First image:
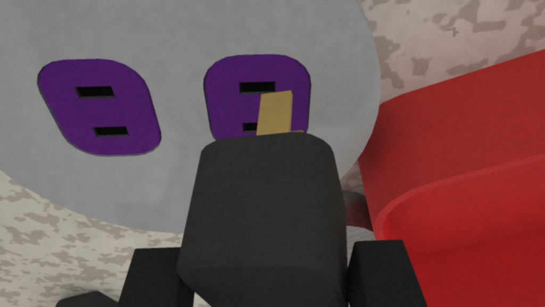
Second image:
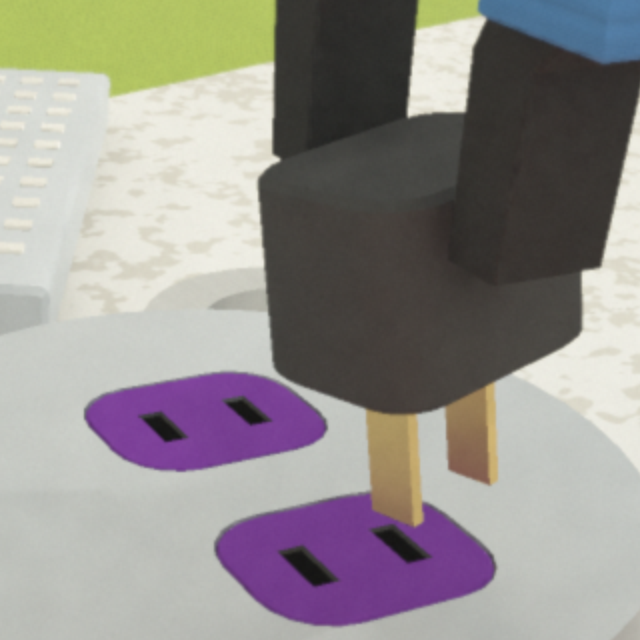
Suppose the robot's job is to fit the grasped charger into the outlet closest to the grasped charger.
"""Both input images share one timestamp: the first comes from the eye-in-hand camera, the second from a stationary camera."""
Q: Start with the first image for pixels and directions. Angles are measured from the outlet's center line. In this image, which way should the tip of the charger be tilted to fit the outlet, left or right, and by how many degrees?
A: Left, 6.1 degrees
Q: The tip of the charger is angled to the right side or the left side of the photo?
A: It is angled to the right side.
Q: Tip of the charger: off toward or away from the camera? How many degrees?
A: Toward, 6.1°
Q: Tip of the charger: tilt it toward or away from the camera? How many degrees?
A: Away, 6.1°
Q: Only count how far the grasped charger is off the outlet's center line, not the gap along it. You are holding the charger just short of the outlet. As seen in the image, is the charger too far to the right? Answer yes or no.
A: Yes
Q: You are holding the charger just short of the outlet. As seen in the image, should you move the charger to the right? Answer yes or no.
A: No
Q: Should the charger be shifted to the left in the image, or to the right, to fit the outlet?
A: It should be shifted to the left.
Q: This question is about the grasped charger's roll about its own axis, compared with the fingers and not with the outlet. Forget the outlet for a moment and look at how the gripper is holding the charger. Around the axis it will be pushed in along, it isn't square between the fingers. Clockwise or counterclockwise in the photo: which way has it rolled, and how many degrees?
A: counterclockwise, 13.5 degrees
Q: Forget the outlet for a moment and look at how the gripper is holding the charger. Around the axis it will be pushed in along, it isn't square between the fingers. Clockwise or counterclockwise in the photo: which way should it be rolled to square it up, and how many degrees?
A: clockwise, 13.5 degrees
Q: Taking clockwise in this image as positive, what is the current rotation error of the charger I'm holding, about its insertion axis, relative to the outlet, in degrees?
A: -13.2°
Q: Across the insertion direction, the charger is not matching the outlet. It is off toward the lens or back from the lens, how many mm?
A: Toward the lens, 6.3 mm.
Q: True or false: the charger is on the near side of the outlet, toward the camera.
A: True
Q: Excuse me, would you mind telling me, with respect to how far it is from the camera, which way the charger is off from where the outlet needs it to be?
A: Too near the camera
